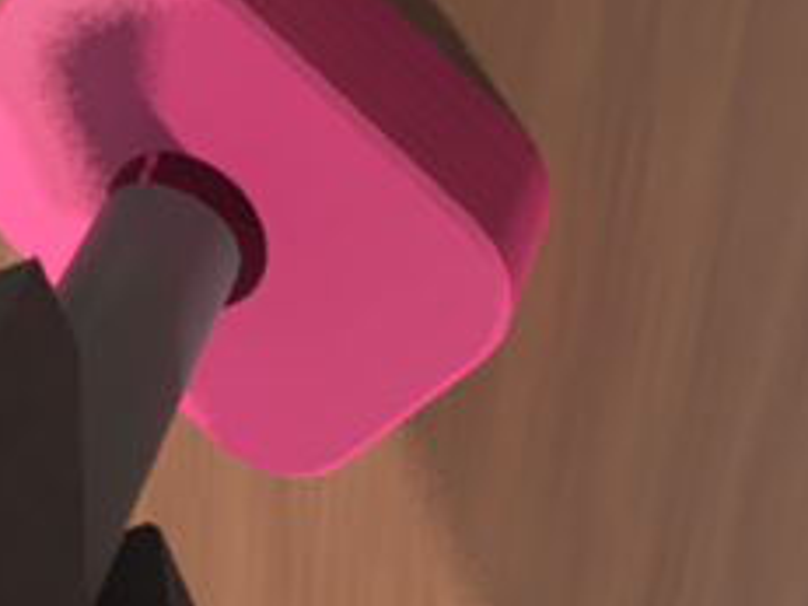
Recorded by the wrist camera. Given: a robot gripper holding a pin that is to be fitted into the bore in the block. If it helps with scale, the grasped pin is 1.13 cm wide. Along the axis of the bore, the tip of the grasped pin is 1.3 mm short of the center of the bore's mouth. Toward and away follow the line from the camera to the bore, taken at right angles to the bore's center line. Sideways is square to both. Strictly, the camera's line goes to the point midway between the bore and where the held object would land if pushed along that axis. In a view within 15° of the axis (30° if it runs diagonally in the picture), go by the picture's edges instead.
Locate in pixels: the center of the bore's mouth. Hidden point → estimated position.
(184, 231)
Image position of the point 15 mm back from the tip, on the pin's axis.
(86, 403)
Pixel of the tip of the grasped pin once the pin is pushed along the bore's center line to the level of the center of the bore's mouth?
(175, 232)
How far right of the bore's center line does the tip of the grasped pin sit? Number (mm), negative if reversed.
-0.5
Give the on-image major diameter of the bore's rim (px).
181 px
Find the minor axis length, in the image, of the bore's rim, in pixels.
135 px
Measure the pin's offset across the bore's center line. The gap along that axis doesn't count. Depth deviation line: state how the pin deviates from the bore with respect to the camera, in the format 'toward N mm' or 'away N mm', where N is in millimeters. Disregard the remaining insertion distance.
away 0.7 mm
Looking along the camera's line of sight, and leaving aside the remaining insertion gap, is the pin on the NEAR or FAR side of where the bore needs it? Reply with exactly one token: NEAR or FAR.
FAR
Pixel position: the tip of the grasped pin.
(167, 242)
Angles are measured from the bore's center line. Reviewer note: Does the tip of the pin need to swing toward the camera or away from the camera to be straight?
The tip needs to swing 6° away from the camera.
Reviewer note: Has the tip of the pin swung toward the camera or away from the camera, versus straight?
The tip has swung 6° toward the camera.
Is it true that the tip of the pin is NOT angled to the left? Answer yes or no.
no
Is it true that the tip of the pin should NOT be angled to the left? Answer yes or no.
yes
